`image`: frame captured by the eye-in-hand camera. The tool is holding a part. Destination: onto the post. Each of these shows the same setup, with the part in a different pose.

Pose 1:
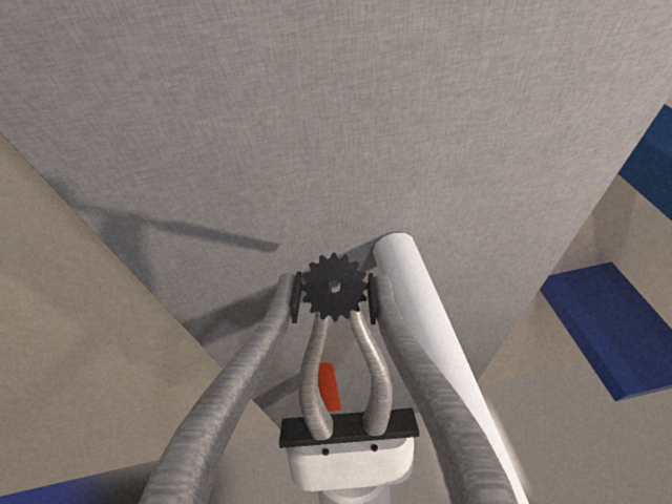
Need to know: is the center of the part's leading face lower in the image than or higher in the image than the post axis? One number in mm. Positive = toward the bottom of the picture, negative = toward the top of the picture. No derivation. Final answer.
0.4
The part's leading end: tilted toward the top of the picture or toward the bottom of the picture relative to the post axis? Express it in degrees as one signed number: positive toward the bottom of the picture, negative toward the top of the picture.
0
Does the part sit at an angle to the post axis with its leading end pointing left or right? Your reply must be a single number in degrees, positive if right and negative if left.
0
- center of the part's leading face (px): (334, 285)

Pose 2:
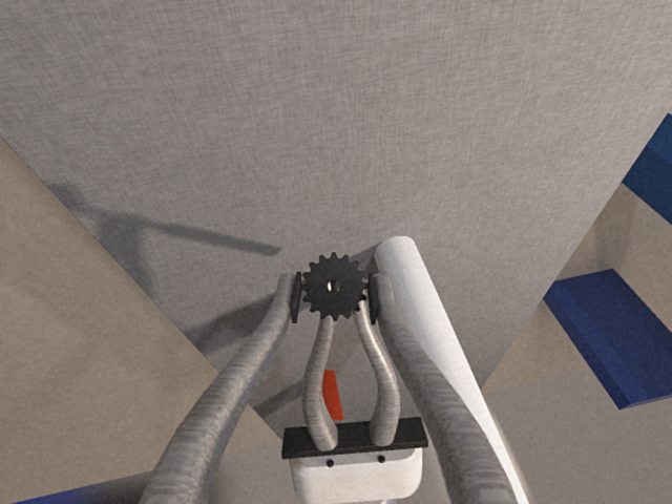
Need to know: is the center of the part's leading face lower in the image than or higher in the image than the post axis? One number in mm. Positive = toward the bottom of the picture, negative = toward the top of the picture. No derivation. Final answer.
0.7
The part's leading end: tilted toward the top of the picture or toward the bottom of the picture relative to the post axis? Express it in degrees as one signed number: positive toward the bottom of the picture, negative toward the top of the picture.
1
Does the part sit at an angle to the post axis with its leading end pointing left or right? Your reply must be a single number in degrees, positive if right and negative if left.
0
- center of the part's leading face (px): (334, 285)

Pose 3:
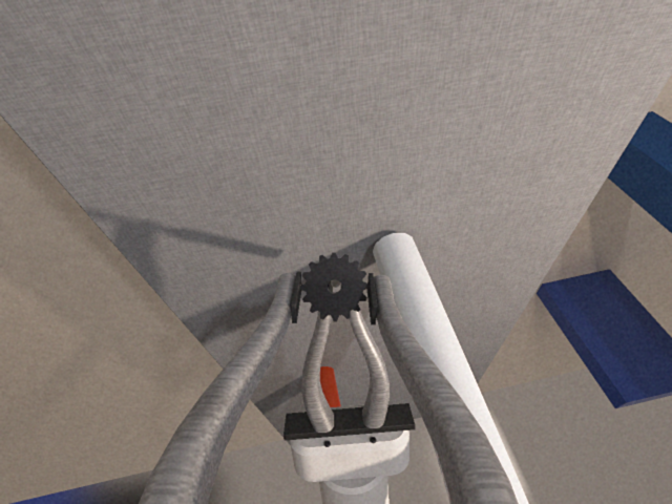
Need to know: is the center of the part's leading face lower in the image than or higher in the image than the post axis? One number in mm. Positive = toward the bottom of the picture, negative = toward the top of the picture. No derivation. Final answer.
-1.0
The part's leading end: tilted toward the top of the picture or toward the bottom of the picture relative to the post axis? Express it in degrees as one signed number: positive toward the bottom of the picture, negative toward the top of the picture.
0
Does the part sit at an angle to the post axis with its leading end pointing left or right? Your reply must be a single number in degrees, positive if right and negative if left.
0
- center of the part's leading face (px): (334, 285)

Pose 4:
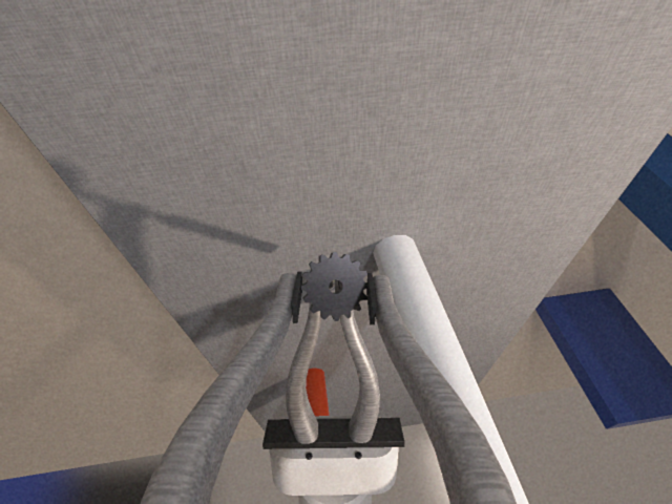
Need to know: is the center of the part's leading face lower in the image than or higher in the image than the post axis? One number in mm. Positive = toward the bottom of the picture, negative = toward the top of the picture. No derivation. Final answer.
-0.2
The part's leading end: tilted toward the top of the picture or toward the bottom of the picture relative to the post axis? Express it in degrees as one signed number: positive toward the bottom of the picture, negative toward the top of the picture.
1
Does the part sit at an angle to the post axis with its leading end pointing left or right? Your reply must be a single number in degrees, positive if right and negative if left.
-8
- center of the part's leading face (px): (333, 285)

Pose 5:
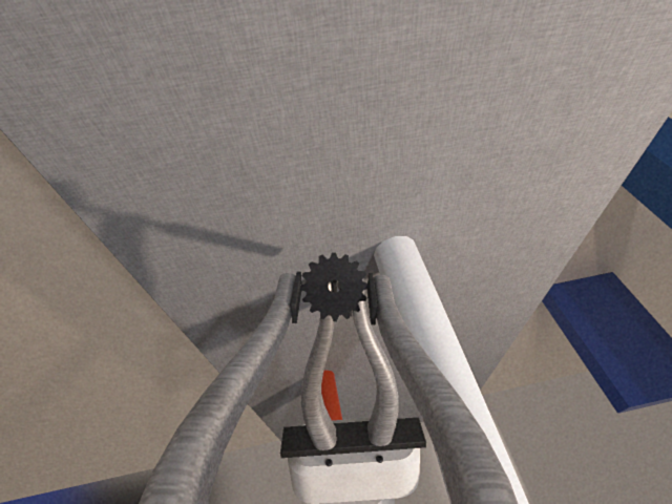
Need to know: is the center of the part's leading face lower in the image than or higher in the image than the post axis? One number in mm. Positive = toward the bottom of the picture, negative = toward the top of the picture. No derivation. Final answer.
0.2
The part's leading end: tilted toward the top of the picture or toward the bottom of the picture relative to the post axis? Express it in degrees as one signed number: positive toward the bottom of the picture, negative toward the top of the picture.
0
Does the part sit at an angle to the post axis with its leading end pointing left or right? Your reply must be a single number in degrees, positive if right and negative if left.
2
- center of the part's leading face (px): (334, 285)

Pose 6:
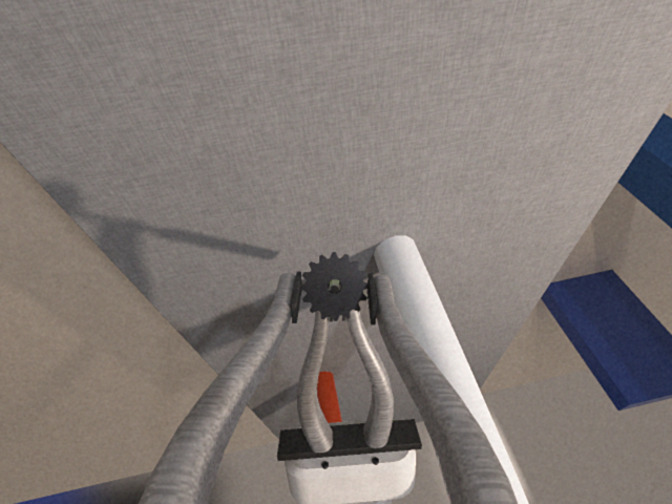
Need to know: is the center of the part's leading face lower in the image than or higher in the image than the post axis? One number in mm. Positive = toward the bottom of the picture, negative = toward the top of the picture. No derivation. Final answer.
-2.7
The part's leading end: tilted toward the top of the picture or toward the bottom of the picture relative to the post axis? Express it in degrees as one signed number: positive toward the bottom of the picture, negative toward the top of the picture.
1
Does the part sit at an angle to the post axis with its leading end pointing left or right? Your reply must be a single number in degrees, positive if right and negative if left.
-2
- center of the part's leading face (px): (334, 285)
